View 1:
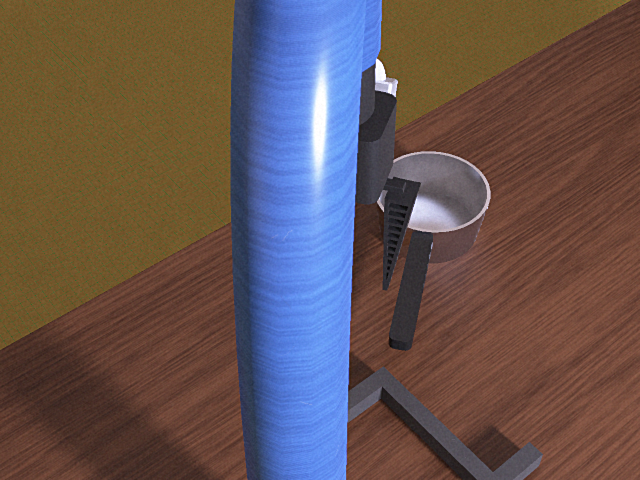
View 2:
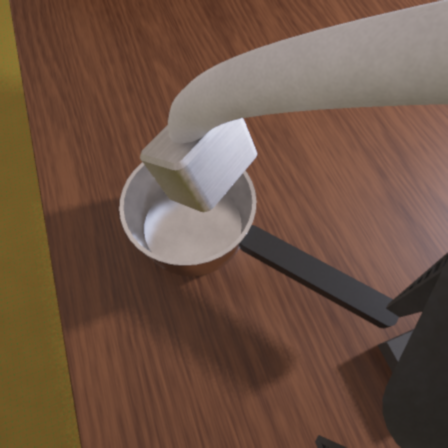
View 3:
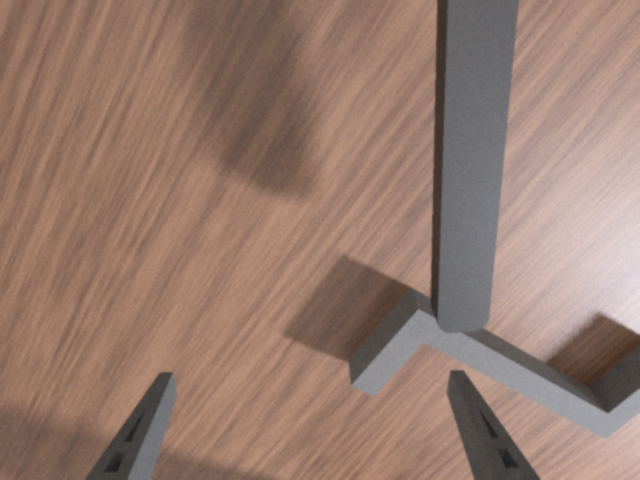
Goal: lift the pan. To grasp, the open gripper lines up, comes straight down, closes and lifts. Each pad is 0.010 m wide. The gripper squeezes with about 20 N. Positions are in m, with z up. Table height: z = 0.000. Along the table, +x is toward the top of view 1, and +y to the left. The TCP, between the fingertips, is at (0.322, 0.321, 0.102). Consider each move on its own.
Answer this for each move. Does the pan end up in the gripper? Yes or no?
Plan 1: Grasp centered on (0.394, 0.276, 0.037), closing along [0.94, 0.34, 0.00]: No
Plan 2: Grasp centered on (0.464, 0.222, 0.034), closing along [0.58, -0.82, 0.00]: No
